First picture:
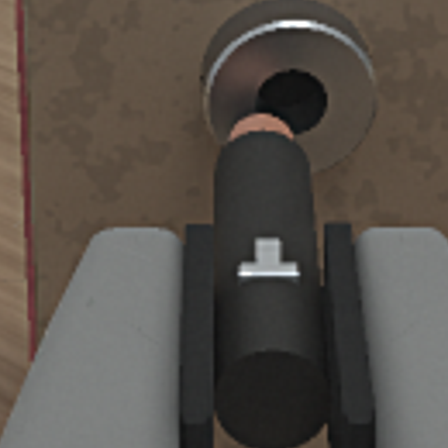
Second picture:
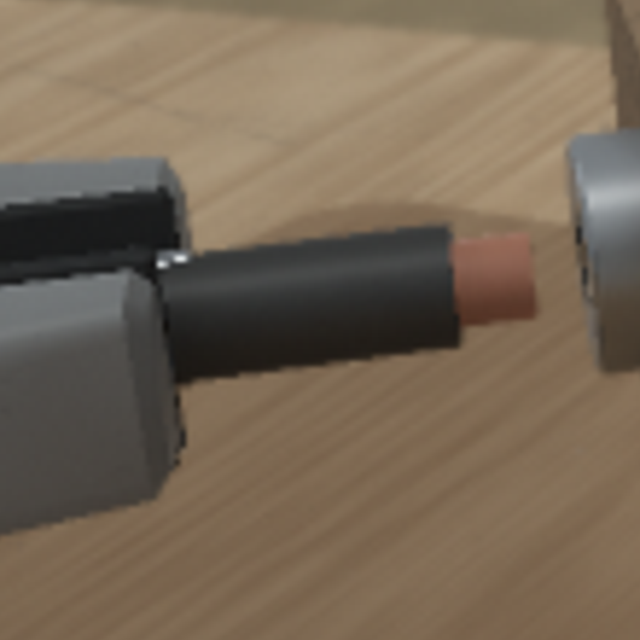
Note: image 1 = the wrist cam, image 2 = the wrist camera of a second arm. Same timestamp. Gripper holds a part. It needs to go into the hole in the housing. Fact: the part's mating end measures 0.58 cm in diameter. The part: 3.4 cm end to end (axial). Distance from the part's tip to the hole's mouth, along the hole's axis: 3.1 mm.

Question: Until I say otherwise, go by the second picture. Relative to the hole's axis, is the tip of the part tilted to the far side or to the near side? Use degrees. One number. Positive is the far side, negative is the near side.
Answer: -3

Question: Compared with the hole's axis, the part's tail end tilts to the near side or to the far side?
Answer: far side

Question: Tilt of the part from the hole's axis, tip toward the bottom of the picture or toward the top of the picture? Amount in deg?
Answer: 1° down

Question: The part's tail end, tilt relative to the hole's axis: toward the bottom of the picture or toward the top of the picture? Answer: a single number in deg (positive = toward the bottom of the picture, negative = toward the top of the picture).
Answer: -1

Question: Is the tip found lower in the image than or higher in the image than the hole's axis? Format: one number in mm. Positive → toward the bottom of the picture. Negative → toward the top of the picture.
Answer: 0.7

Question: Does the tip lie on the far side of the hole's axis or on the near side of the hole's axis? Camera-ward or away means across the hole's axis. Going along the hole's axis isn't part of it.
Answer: far side

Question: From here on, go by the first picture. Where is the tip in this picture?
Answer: x=261, y=141

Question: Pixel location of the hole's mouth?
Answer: x=291, y=102

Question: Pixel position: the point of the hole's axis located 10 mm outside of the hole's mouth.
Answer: x=303, y=162

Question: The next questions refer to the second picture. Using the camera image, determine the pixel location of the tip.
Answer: x=533, y=274

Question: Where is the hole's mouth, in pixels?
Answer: x=581, y=256

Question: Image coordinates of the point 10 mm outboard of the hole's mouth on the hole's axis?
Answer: x=425, y=280

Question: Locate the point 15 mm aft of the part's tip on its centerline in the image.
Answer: x=300, y=304

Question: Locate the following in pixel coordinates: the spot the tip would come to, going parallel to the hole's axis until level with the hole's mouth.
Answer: x=580, y=267

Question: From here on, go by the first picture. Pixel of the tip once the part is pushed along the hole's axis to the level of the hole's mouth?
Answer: x=258, y=123
